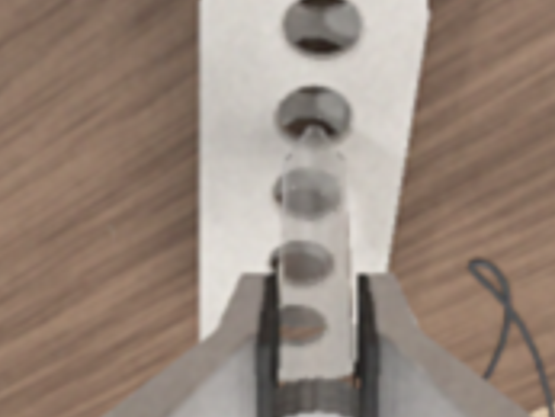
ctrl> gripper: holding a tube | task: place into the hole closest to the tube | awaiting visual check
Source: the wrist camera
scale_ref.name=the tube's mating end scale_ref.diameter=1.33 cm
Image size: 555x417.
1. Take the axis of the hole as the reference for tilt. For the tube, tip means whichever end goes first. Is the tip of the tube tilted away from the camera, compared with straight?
No
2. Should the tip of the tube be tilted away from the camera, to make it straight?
Yes
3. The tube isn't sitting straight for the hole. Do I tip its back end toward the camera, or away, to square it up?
Toward
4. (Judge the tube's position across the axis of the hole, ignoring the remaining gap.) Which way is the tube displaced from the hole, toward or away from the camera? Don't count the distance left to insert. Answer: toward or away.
away
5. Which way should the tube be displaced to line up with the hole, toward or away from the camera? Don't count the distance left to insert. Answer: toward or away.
toward
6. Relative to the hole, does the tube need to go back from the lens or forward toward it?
Forward toward the lens, 3.4 mm.
